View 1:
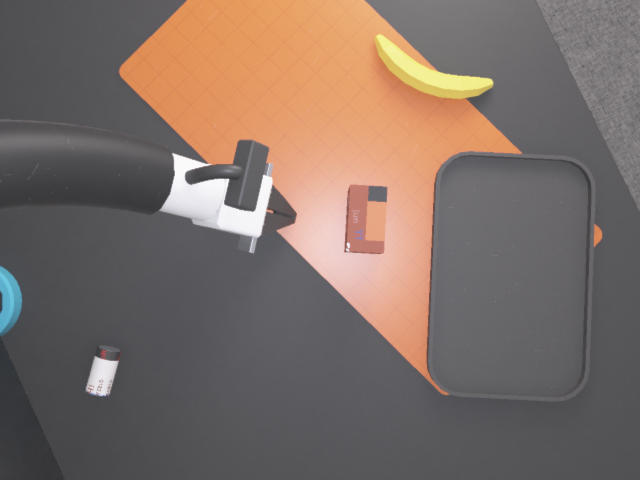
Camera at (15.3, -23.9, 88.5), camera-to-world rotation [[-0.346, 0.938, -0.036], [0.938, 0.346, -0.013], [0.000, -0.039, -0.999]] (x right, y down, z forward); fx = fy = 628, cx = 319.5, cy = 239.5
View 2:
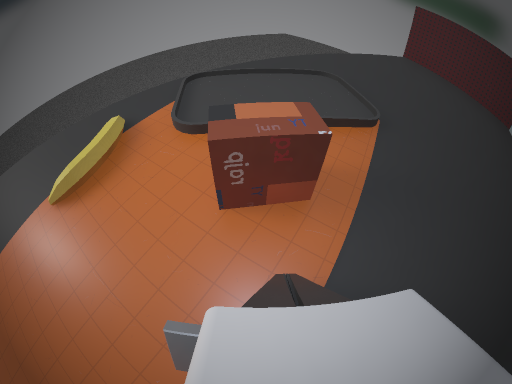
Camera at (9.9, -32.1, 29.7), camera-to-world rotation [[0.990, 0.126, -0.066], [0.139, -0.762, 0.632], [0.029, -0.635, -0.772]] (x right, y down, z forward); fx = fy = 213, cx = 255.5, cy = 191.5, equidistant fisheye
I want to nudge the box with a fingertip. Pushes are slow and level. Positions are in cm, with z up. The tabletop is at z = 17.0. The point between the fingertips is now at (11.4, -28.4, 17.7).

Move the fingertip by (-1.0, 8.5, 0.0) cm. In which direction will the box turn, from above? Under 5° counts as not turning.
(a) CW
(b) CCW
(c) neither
b
